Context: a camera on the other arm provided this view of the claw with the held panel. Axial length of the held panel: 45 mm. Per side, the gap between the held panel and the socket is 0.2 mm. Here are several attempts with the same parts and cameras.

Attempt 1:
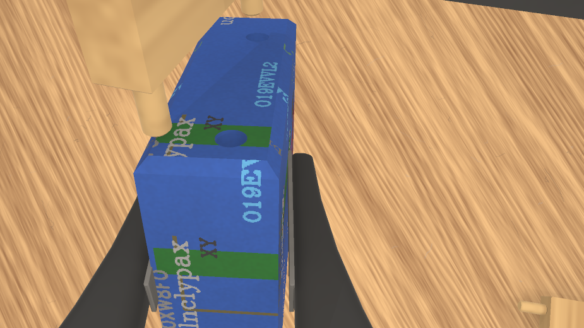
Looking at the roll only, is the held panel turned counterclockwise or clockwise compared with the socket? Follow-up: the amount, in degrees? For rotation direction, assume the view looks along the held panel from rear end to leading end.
clockwise, 15°
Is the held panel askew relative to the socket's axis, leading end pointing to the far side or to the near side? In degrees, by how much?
far side, 7°

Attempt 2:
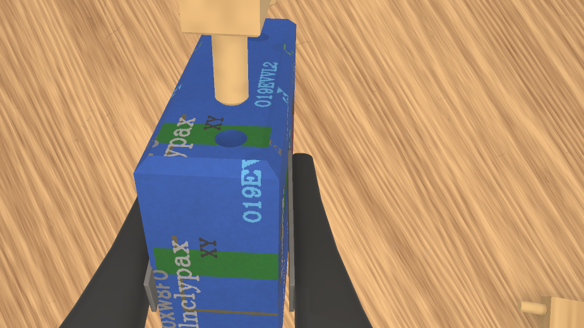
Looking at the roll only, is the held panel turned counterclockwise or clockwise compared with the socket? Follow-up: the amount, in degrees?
clockwise, 1°
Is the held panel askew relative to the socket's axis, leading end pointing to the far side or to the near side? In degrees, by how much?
near side, 1°

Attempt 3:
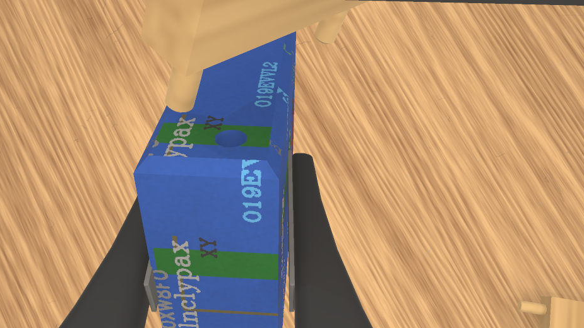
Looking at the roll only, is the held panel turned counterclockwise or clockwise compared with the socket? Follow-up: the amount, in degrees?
clockwise, 35°
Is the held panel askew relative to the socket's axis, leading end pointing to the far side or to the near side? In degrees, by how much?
far side, 12°

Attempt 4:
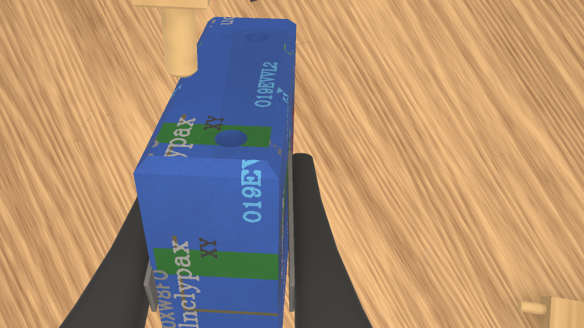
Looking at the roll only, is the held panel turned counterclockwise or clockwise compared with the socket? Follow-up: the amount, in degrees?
counterclockwise, 4°
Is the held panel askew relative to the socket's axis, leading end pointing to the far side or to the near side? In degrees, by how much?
0°

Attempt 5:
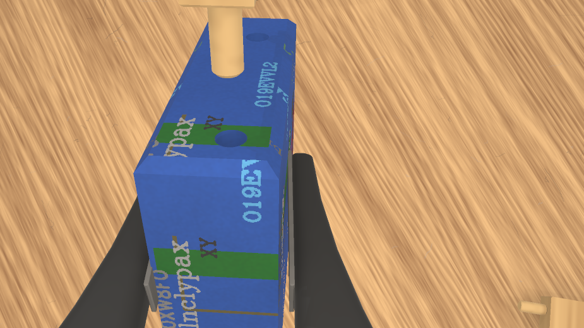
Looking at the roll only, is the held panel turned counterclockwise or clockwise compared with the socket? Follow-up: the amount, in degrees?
0°
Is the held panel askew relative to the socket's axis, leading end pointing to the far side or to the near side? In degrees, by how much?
0°

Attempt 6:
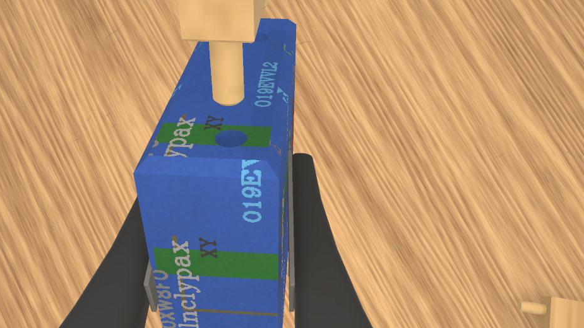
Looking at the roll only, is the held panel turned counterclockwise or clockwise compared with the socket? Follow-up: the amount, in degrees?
0°
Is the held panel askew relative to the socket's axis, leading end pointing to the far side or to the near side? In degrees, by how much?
0°

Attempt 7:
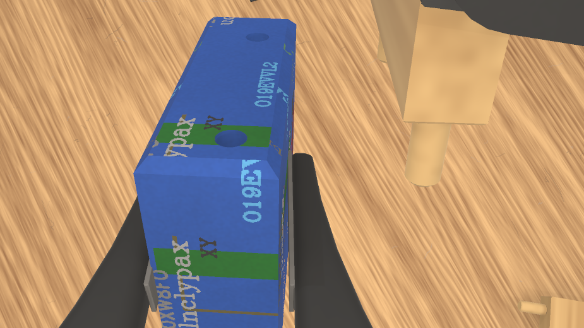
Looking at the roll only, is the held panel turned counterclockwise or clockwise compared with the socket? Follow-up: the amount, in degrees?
0°
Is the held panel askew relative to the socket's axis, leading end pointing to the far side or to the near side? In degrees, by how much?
near side, 2°

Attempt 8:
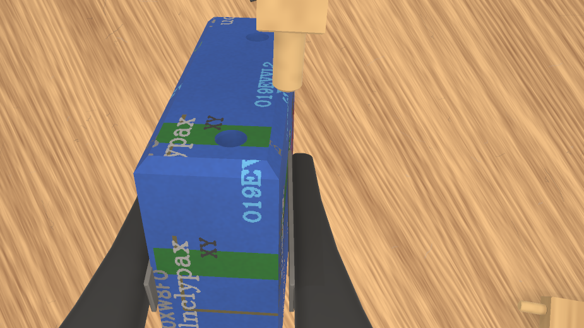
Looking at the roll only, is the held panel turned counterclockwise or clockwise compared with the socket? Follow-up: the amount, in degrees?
counterclockwise, 2°
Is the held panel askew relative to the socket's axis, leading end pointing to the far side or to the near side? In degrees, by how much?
far side, 2°
